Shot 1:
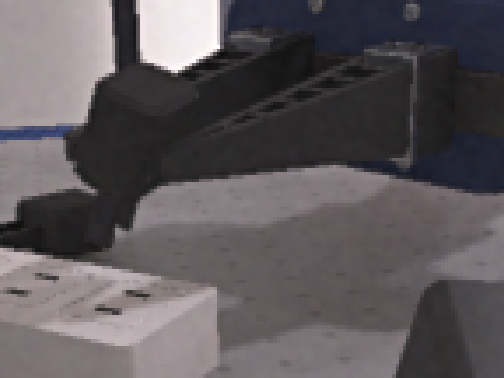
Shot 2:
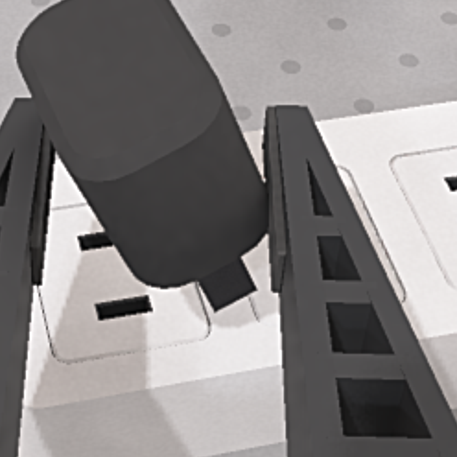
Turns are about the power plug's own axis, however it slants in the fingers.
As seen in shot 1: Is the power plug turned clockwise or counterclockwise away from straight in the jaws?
counterclockwise
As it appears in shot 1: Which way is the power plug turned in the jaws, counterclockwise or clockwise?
counterclockwise
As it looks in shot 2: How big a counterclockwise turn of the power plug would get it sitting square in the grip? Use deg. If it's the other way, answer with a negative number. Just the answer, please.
-23
